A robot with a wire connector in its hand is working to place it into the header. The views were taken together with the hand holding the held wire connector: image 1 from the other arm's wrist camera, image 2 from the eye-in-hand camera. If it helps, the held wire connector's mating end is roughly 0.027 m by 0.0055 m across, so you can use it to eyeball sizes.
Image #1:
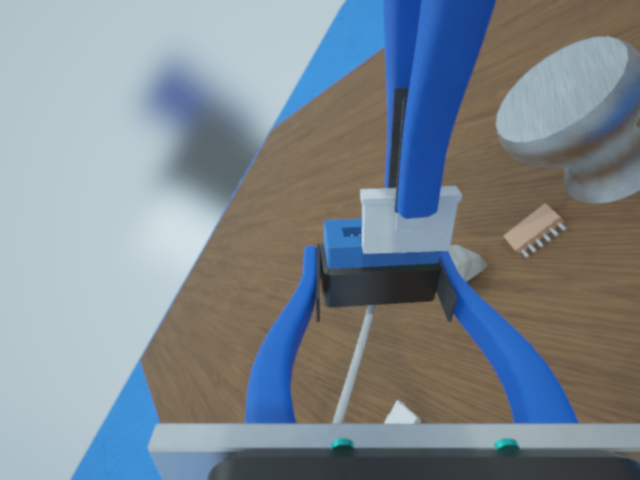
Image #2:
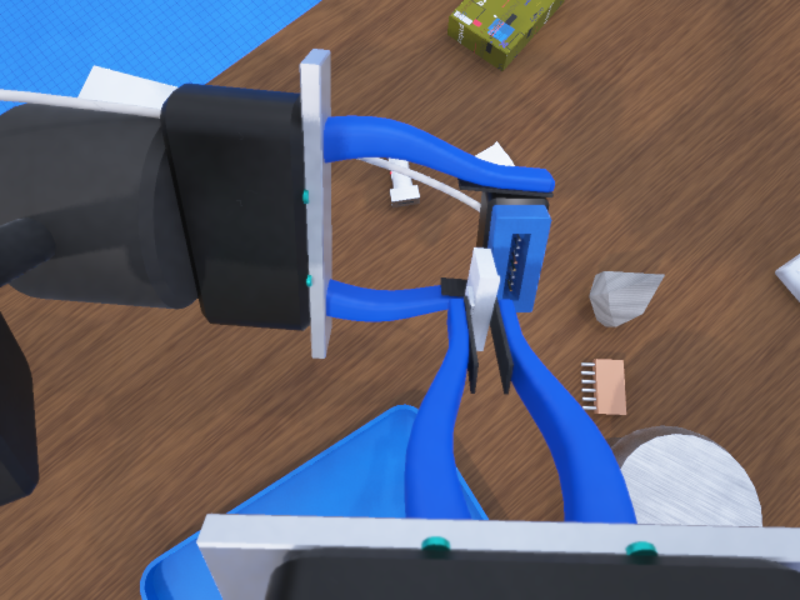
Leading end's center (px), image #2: (475, 281)
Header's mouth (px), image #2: (515, 268)
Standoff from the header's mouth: 1.8 mm
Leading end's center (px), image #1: (404, 247)
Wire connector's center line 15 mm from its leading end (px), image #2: (479, 307)
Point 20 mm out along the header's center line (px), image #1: (386, 178)
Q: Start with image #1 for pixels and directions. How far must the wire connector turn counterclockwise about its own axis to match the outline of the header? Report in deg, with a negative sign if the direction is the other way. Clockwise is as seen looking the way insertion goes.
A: 5
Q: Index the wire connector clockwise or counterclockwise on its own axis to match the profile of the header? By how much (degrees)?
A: 5° counterclockwise
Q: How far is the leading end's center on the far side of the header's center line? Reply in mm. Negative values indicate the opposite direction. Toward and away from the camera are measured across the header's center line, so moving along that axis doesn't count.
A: -11.7
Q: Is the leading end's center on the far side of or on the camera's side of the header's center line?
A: Camera's side
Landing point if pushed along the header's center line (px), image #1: (403, 252)
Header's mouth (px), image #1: (381, 230)
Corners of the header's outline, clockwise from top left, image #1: (341, 227), (416, 224), (421, 233), (343, 236)
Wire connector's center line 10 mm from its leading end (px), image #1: (407, 221)
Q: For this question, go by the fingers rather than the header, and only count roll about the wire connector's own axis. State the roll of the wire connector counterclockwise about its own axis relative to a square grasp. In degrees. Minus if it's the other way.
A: -5
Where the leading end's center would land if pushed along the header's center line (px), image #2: (474, 278)
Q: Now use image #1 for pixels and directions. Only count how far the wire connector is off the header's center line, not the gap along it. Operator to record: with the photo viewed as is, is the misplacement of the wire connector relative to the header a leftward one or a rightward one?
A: Rightward
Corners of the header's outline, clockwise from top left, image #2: (512, 233), (531, 233), (518, 300), (501, 300)
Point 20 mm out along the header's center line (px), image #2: (526, 304)
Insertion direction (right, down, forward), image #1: [0.00, 0.83, 0.56]
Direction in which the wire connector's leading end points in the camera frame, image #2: [0.03, -0.57, 0.82]
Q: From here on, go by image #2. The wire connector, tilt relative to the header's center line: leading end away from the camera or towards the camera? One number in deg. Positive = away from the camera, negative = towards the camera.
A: 2
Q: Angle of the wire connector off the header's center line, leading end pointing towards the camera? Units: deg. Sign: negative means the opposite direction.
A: -2
